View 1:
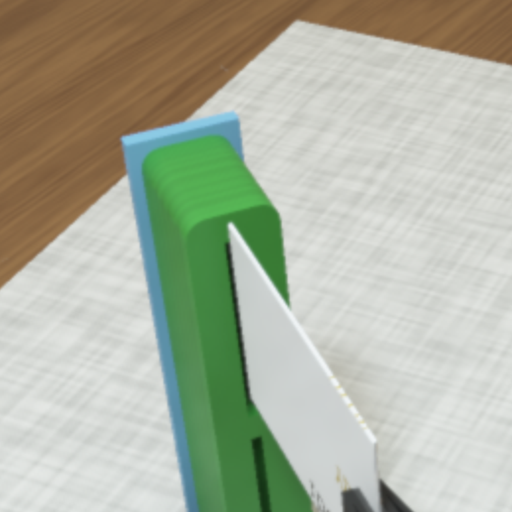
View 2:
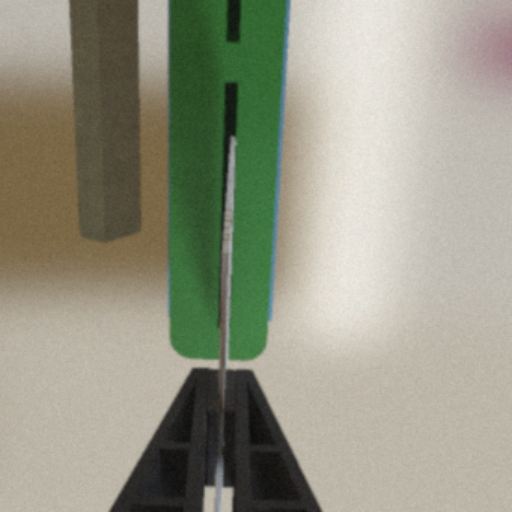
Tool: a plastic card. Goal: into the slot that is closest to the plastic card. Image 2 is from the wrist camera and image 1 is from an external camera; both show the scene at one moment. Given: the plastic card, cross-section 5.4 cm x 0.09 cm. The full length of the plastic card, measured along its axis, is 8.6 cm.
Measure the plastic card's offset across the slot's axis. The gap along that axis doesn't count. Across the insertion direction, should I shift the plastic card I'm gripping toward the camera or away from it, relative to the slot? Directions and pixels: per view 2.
I should shift it toward the camera.
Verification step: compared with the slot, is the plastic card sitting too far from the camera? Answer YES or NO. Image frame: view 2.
YES
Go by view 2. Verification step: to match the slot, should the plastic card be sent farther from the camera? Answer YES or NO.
NO
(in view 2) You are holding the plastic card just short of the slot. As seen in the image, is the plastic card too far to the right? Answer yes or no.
Yes
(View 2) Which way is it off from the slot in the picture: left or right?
Right
